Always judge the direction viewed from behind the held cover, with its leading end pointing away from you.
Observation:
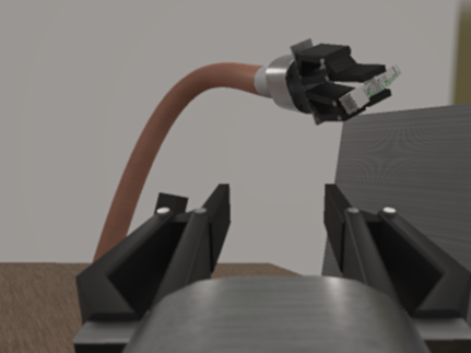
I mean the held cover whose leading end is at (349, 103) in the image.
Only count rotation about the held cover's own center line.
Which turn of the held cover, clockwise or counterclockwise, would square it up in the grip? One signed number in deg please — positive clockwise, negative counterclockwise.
-22
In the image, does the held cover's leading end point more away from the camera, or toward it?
toward
